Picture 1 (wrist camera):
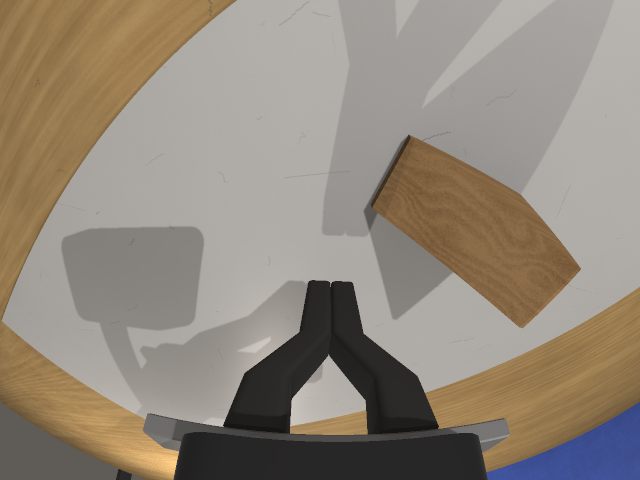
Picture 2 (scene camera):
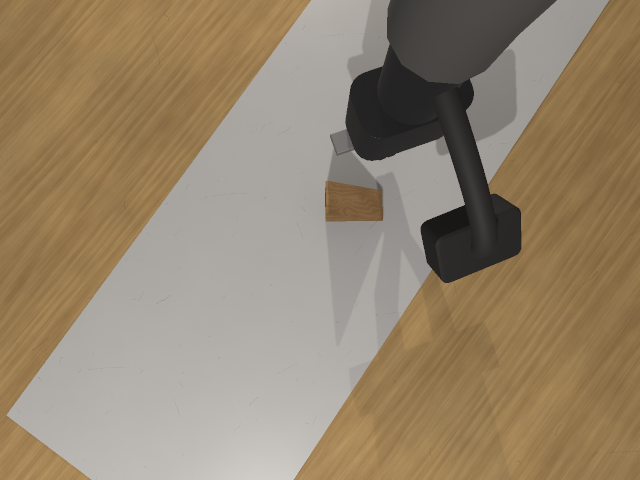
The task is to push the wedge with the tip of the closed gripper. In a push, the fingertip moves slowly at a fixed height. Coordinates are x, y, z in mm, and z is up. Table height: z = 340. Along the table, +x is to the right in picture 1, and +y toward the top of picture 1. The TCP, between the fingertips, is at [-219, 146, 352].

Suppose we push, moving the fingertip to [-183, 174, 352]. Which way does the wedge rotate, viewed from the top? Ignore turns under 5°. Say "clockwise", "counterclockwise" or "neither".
clockwise

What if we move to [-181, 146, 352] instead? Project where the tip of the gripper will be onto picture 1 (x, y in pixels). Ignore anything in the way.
[430, 294]

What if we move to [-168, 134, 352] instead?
[452, 314]
